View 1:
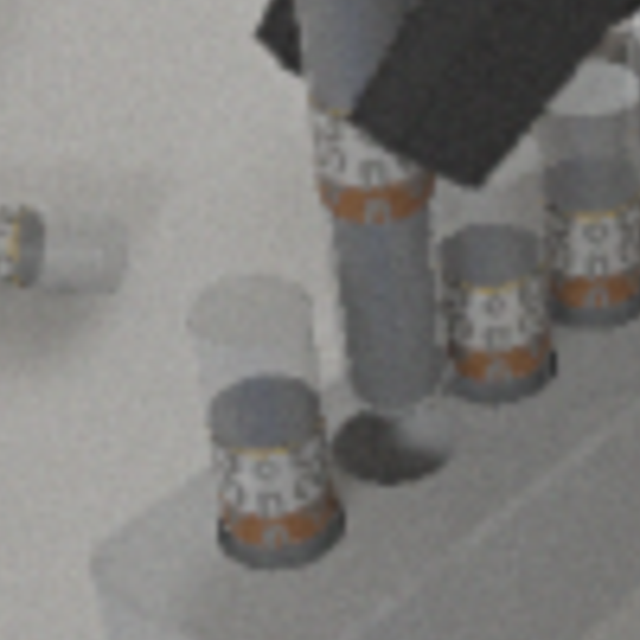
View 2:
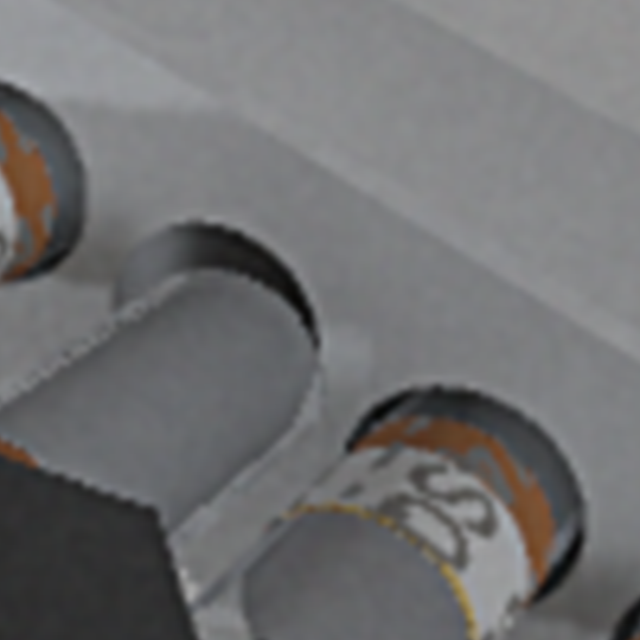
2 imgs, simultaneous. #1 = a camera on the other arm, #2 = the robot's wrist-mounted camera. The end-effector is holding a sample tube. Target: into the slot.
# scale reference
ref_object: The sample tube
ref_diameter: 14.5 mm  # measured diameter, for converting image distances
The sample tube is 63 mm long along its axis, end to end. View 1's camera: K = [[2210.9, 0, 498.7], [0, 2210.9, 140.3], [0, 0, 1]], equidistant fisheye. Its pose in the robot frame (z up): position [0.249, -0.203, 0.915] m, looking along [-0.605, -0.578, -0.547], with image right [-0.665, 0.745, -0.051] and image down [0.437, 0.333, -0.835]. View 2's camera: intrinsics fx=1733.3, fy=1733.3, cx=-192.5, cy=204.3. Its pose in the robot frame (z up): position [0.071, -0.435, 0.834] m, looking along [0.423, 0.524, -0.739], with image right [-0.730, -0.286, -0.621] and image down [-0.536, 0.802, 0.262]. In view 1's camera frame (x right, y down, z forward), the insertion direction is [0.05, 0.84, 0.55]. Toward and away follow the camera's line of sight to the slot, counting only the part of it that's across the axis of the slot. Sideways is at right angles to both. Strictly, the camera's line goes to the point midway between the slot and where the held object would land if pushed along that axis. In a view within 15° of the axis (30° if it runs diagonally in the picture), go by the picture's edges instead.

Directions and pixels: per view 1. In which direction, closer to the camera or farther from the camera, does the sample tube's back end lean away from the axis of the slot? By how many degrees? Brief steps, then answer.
Leading end at [397, 386]
50 mm back along its center line: [364, 63]
If it were straight, that would be at [364, 63]
The difference has a component of 0.0 px closer to the camera
At about 4.29 px/mm, that's 0.0 / 4.29 = 0.0 mm
Its back end leans asin(0.0 / 50) = 0° that way
Answer: 0°
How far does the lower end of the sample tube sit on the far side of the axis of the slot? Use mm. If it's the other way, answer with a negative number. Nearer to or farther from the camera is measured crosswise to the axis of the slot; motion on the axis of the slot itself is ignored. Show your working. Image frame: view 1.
View 1: leading end at [397, 386], slot at [393, 443]
View 2: leading end at [229, 363], slot at [211, 330]
Let g be the gap along the axis, d the offset away from view 1's camera, and s the offset to the right in view 1
s ≈ 1.3 mm
In view 1 it looks 7.5 mm out along the axis: 0.76 g + 0.65 d = 7.5
In view 2 it looks 0.3 mm out along the axis: 0.54 g - 0.79 d + 0.28 s = 0.3
Solving: g = 6.2 mm, d = 4.3 mm
Answer: +4.3
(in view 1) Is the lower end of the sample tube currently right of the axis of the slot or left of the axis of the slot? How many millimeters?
1.3 mm right
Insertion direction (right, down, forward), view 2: [0.62, -0.26, 0.74]
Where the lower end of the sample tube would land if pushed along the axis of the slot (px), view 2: [267, 335]
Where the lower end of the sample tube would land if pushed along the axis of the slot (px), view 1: [400, 421]
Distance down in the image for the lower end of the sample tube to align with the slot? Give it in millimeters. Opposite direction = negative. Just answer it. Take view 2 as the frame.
-2.7
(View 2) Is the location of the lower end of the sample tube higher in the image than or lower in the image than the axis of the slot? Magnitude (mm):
2.7 mm lower
